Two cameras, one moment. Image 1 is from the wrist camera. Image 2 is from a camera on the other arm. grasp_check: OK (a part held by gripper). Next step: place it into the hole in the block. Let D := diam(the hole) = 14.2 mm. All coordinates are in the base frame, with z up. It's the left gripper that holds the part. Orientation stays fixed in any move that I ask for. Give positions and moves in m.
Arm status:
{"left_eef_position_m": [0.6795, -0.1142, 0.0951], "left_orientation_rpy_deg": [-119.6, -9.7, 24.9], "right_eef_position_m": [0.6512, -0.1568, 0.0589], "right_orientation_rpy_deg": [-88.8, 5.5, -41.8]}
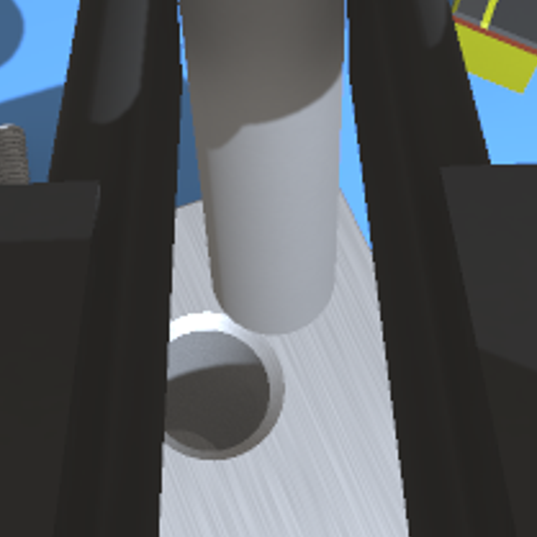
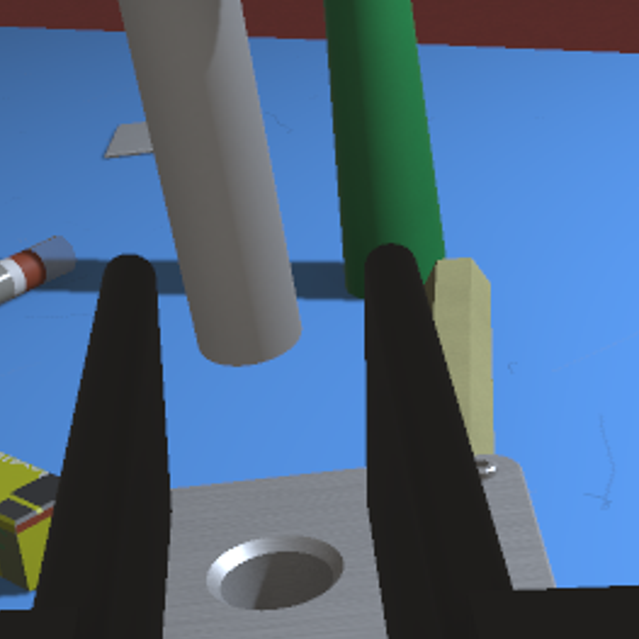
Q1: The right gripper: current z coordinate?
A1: 0.0589 m
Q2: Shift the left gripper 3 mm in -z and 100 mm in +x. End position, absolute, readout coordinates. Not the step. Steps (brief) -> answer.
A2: Now at [0.6795, -0.1142, 0.0951]
Move by [0.1000, 0.0000, -0.0030]
x: 0.6795 + 0.1000 = 0.7795
y: -0.1142 + 0.0000 = -0.1142
z: 0.0951 - 0.0030 = 0.0921
=> [0.7795, -0.1142, 0.0921]
